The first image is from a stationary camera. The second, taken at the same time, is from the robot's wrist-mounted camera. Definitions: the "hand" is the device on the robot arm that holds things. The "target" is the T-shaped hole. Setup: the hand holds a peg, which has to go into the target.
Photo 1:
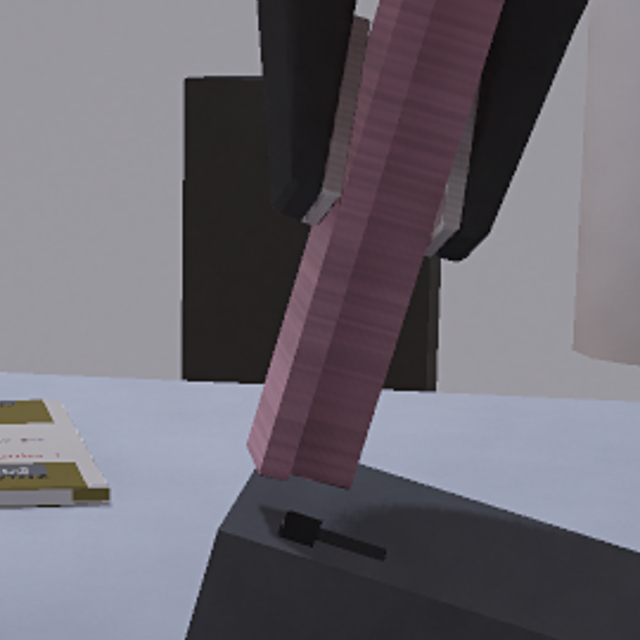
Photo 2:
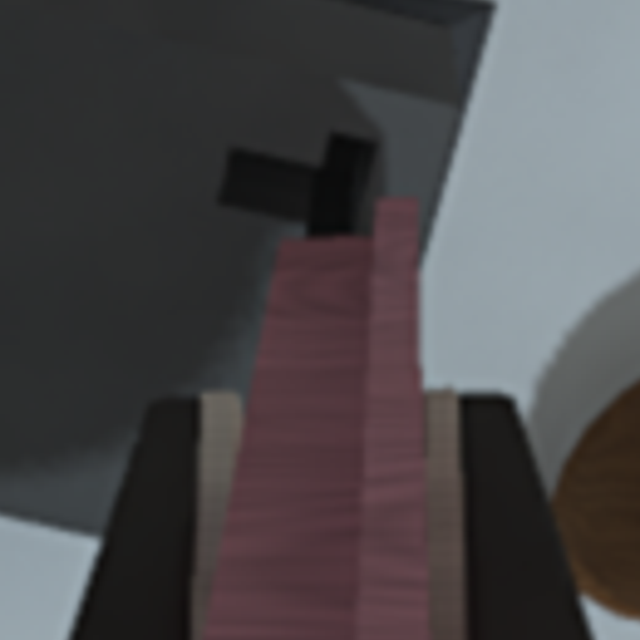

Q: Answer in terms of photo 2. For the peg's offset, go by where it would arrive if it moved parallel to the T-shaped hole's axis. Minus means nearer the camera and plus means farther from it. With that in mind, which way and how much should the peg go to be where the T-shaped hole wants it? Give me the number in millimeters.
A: -3.8 mm
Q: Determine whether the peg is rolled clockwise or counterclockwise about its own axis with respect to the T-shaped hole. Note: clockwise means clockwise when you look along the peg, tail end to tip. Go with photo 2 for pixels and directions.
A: Counterclockwise
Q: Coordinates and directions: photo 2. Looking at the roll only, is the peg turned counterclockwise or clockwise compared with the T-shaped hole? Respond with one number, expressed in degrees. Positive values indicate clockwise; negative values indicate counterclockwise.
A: -16
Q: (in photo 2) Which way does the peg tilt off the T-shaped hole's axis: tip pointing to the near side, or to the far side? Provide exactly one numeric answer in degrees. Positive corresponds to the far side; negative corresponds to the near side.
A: 0
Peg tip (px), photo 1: (299, 472)
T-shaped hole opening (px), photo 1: (333, 538)
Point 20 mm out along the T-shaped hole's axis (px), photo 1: (380, 389)
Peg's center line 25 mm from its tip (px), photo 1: (357, 285)
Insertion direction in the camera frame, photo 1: [-0.28, 0.93, 0.23]
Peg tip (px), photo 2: (350, 261)
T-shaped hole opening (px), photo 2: (292, 191)
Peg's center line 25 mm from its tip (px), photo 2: (339, 391)
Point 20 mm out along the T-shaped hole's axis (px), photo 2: (274, 276)
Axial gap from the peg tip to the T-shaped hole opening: 6.0 mm
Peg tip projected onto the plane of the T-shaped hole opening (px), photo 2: (352, 237)
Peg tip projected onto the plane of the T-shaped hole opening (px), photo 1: (285, 516)
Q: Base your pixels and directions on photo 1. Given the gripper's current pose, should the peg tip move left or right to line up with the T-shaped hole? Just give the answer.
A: Right
